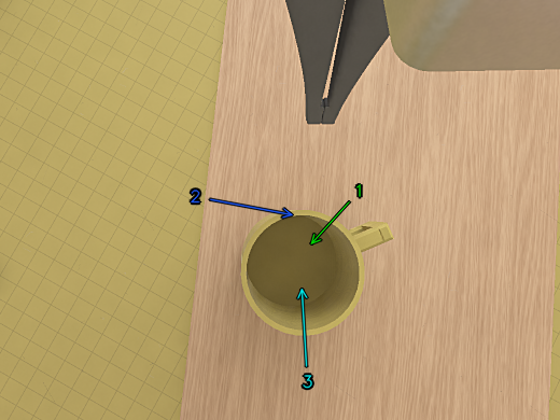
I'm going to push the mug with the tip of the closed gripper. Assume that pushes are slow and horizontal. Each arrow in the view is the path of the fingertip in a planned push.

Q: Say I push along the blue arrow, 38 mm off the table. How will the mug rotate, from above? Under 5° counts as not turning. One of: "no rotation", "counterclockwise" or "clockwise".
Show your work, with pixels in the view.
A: The push goes from (210, 199) to (291, 214).
In the view, it goes mostly right.
The center of mass is at (302, 260).
The push's line passes above the center of mass.
Pushing right, above the center of mass, turns it clockwise.
Answer: clockwise
